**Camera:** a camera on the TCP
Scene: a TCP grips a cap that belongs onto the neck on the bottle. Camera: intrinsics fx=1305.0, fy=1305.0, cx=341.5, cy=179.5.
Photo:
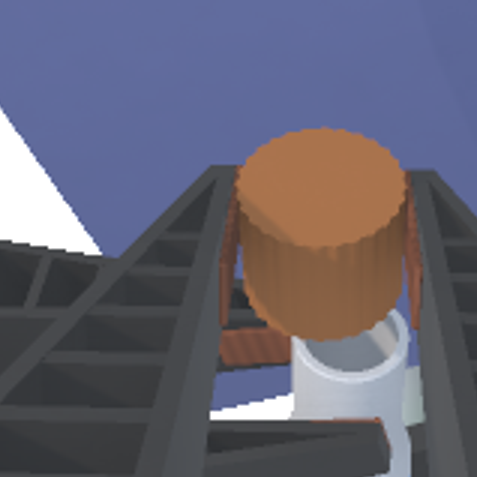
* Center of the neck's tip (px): [351, 333]
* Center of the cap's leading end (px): [323, 279]
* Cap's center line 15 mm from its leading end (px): [321, 201]
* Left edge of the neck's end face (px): [292, 331]
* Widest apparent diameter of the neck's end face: 116 px
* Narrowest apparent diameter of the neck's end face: 90 px
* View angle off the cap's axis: 41°
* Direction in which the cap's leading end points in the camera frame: [0.01, 0.71, 0.70]
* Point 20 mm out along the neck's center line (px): [355, 237]
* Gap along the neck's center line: 12.8 mm
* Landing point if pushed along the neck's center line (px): [322, 339]
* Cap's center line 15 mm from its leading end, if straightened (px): [325, 201]
